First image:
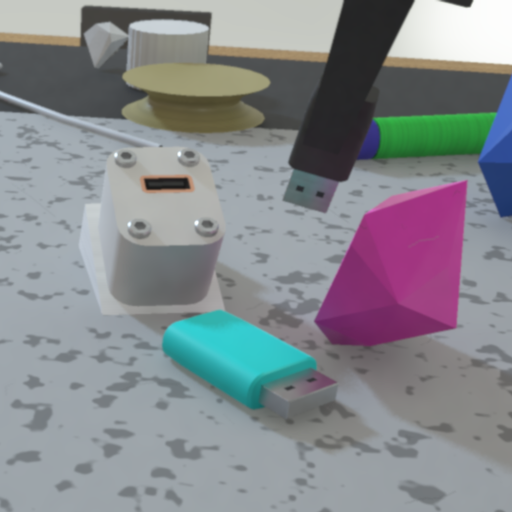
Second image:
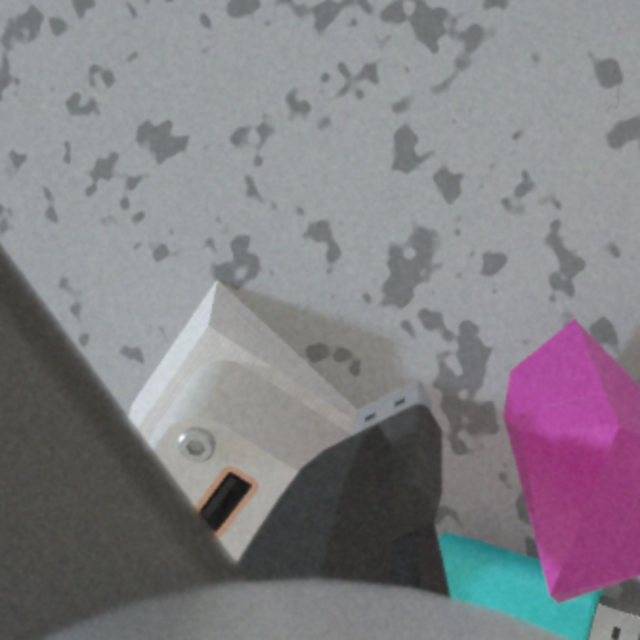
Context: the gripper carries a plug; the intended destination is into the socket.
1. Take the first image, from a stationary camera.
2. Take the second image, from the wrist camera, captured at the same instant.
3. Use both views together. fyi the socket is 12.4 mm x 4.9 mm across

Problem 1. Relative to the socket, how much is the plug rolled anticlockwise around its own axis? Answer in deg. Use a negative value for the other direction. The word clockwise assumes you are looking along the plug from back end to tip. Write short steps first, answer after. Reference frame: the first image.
Across its tip, its midline runs from (283, 195) to (327, 209)
Matched to the socket, that would run from (283, 202) to (327, 202)
So it's rolled about 25° clockwise
Answer: -25
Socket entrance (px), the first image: (167, 183)
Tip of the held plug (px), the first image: (305, 202)
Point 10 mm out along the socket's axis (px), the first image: (172, 155)
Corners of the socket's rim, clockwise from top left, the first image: (143, 178), (188, 177), (191, 189), (145, 190)
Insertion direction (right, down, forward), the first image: [-0.04, 0.60, 0.80]
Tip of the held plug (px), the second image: (393, 405)
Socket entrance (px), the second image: (222, 502)
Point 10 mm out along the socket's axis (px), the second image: (211, 533)
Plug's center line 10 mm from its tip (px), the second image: (391, 433)
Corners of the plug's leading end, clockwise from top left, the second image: (354, 410), (419, 378), (432, 400), (368, 432)
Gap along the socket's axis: 3.5 mm
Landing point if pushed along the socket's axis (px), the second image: (394, 396)
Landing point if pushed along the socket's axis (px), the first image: (302, 212)
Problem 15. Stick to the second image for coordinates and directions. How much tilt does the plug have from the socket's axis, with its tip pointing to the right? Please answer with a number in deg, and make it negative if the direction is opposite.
0
